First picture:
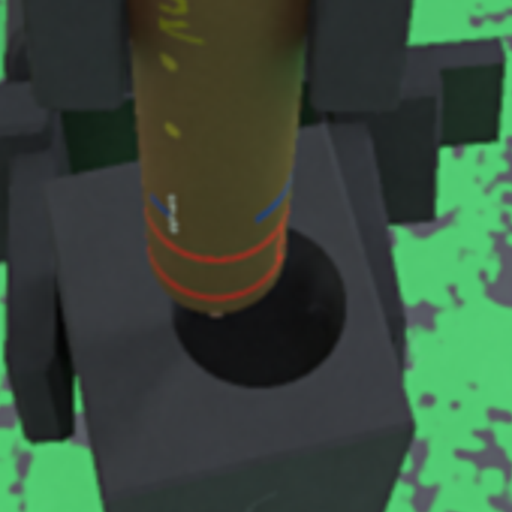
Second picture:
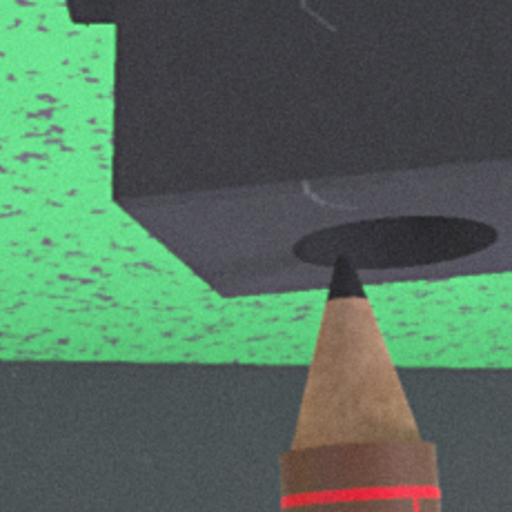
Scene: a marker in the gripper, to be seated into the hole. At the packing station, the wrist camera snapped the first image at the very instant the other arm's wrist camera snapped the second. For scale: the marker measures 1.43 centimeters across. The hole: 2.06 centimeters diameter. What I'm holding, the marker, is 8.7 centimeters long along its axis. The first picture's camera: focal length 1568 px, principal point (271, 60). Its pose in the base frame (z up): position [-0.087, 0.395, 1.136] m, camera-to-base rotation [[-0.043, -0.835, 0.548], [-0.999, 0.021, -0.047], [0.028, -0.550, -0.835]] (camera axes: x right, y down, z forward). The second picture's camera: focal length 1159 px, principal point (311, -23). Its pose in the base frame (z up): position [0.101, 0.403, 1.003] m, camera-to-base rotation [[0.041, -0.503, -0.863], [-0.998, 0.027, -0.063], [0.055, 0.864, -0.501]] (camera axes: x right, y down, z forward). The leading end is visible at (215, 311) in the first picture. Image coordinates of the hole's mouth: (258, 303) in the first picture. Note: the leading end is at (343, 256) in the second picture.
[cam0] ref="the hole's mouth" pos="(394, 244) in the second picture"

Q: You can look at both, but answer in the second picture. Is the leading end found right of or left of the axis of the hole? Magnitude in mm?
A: left, 5.1 mm

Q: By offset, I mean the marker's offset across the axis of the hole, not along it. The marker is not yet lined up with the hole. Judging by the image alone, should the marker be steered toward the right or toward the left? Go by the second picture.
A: Toward the right

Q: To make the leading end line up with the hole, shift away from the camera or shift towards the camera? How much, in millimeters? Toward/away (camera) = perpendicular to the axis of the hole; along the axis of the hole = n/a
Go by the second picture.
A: towards, 0.6 mm

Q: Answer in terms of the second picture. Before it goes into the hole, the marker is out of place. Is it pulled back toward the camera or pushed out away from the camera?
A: Pushed out

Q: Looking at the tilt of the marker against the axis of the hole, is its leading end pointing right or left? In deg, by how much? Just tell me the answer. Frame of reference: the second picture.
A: 0°
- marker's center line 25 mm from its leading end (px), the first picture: (216, 220)
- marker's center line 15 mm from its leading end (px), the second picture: (354, 416)
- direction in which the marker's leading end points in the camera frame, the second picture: [-0.06, -0.89, 0.46]
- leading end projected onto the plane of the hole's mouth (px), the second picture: (343, 249)
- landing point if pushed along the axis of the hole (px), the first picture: (215, 313)

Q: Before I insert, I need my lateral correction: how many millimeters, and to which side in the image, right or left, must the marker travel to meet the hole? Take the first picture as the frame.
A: 4.9 mm, right

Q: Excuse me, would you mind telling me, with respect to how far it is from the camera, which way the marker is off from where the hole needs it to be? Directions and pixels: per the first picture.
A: Too near the camera
